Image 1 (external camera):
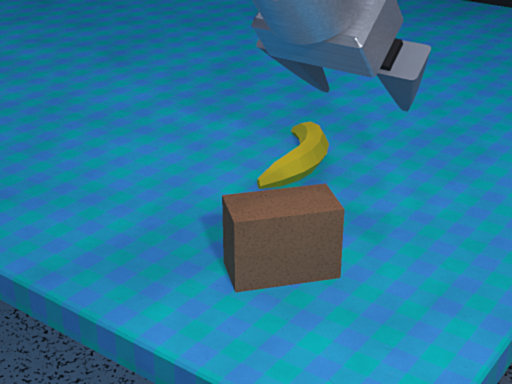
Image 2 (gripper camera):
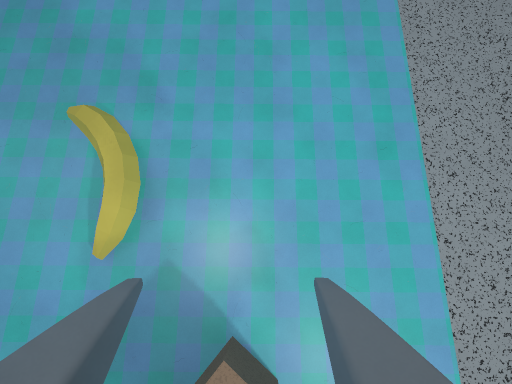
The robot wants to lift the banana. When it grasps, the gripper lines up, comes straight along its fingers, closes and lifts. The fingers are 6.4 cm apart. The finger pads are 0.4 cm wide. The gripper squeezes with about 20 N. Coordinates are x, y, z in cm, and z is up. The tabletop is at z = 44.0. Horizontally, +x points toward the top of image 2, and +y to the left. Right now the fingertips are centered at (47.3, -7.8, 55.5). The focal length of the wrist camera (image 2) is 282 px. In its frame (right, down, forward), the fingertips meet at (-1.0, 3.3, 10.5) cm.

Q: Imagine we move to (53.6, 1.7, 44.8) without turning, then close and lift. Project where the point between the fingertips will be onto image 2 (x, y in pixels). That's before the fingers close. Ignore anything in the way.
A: (123, 194)

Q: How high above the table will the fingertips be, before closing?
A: 0.8 cm

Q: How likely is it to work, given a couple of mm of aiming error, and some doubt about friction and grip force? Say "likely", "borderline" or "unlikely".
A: likely

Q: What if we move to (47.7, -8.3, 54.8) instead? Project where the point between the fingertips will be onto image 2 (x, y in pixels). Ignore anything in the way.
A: (243, 270)

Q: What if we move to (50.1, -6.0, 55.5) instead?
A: (186, 207)

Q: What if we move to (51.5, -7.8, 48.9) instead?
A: (239, 209)

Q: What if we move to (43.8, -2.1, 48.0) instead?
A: (143, 339)
